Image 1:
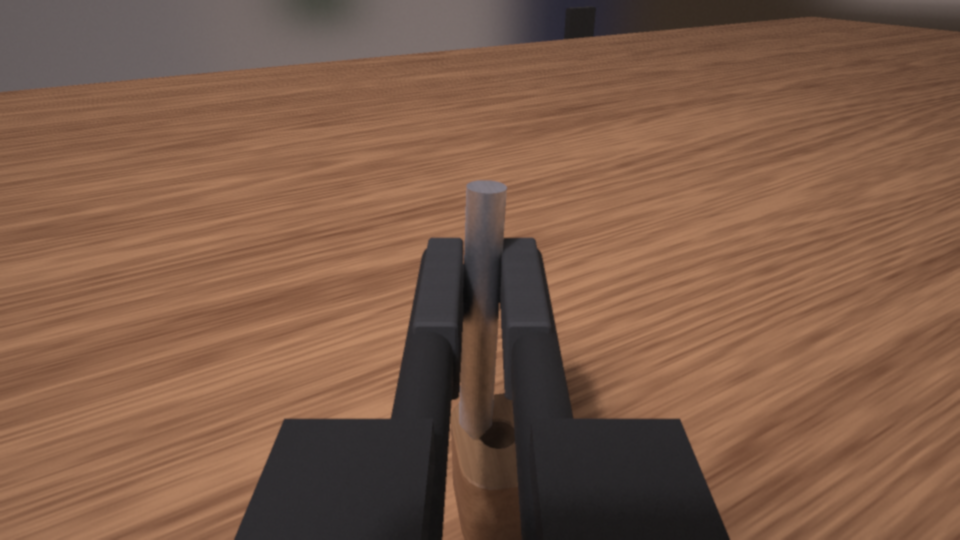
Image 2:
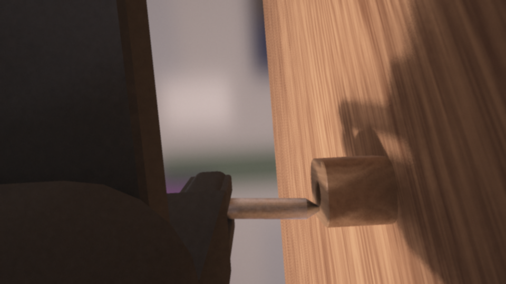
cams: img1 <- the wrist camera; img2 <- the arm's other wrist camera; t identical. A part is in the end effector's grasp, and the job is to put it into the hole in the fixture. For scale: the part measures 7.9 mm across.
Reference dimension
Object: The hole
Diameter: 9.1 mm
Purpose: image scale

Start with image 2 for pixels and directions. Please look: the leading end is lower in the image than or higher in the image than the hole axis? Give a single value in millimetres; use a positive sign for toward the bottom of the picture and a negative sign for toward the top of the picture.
6
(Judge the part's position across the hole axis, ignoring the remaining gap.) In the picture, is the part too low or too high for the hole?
It's too low in the picture.
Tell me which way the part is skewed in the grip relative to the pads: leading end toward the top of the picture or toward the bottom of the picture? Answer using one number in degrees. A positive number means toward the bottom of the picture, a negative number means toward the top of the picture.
2
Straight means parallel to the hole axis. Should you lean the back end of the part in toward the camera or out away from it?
toward
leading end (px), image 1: (475, 436)
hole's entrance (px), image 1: (498, 433)
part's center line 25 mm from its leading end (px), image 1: (479, 350)
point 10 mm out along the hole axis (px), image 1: (498, 401)
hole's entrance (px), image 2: (318, 193)
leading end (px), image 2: (318, 208)
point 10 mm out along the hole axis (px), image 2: (291, 194)
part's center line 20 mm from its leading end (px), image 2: (265, 208)
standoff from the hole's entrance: 0 mm
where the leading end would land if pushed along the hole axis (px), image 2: (319, 208)
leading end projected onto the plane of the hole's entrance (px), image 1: (475, 437)
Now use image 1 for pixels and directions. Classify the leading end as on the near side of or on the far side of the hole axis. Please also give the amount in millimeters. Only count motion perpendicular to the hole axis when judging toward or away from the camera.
1 mm to the near side
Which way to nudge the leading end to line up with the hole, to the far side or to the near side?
far side
